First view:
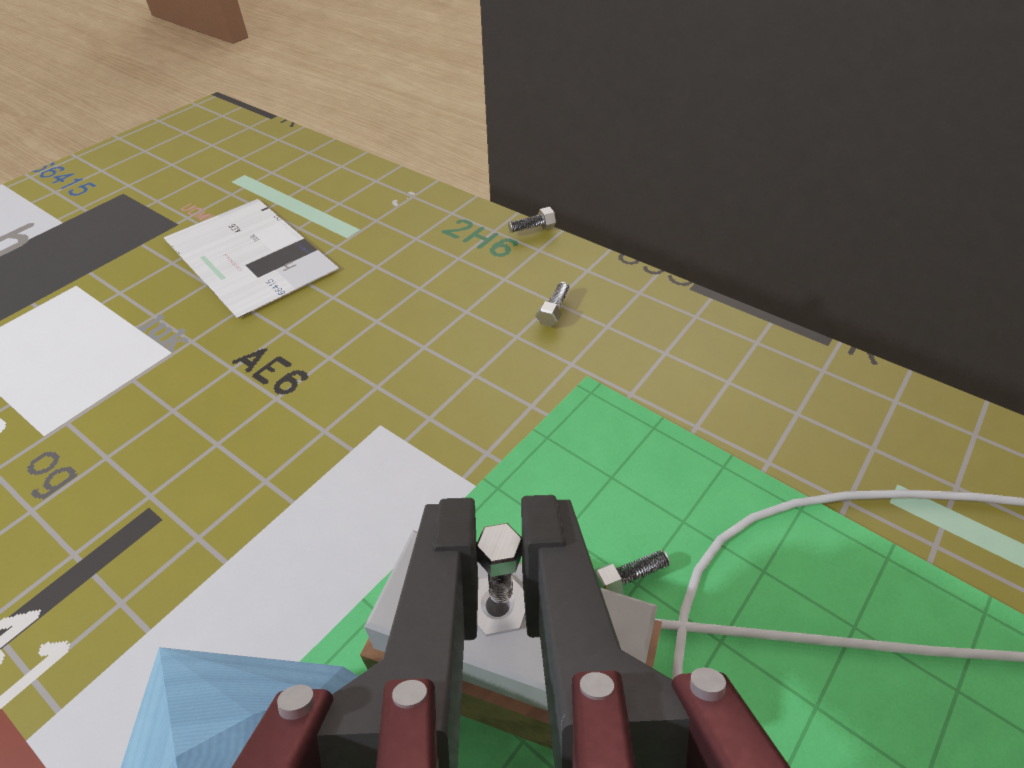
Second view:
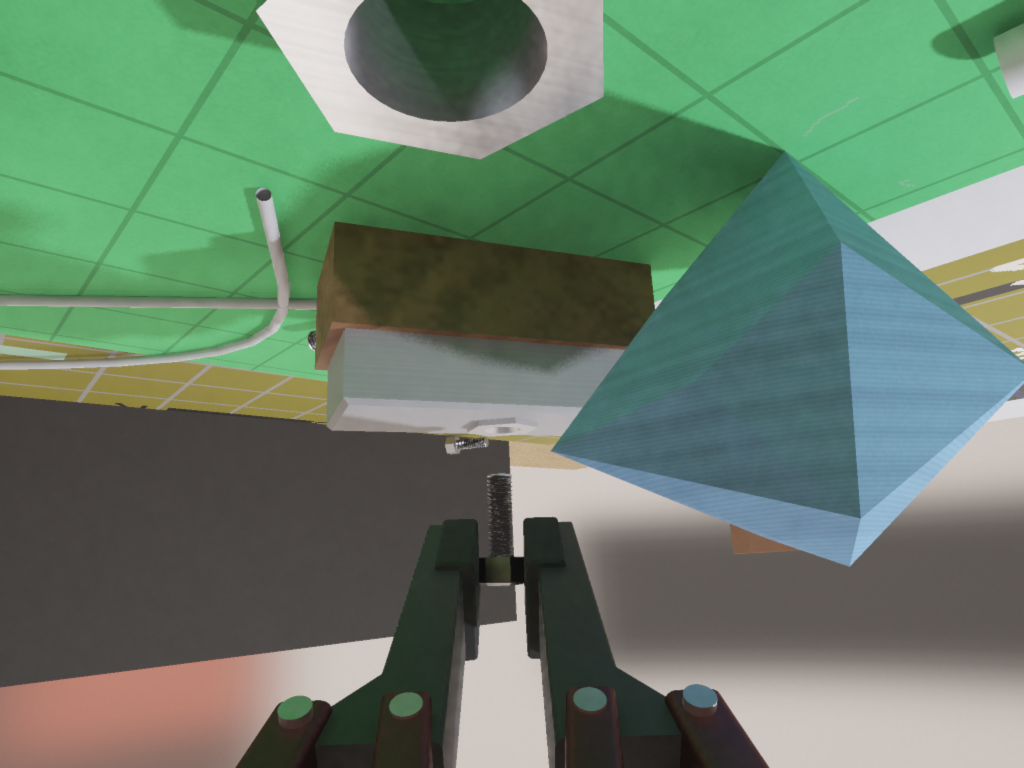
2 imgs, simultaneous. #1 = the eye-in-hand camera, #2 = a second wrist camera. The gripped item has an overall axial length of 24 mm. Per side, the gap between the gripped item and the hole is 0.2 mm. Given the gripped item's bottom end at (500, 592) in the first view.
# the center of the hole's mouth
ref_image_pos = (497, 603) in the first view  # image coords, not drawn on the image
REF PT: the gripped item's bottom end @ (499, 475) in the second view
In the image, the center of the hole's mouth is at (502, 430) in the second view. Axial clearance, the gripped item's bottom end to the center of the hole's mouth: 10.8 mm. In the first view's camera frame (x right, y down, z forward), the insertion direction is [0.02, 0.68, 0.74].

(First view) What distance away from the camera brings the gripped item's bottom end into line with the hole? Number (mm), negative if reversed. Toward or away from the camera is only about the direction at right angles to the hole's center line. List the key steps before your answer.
The first view: leading end at (500, 592), hole at (497, 603)
The second view: leading end at (499, 475), hole at (502, 430)
Let g be the gap along the axis, d the offset away from the first view's camera, and s the offset to the right in the first view
s ≈ 1.0 mm
In the first view it looks 2.5 mm out along the axis: 0.41 g + 0.91 d - 0.01 s = 2.5
In the second view it looks 10.2 mm out along the axis: 0.98 g + 0.18 d + 0.01 s = 10.2
Solving: g = 10.8 mm, d = -2.1 mm
=> 2.1
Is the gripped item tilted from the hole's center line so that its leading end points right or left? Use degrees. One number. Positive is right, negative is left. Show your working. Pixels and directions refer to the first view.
Leading end at (500, 592)
20 mm back along its center line: (499, 551)
If it were straight, that would be at (497, 551)
The difference has a component of 1.8 px right
At about 4.54 px/mm, that's 1.8 / 4.54 = 0.4 mm
Its back end leans asin(0.4 / 20) = 1° that way, so its leading end points left
=> -1
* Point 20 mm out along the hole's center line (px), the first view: (494, 566)
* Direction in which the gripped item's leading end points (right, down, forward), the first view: [0.00, 0.68, 0.74]
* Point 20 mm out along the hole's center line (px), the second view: (506, 516)
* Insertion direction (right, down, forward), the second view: [-0.05, -0.97, 0.25]
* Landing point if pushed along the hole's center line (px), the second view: (497, 428)
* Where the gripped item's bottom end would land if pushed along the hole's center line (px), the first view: (502, 611)
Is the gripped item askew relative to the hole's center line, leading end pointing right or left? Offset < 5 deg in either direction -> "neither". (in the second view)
neither
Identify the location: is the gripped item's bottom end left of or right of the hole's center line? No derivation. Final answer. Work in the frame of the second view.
Left
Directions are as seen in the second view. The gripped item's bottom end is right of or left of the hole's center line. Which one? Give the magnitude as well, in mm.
Left, 1.1 mm
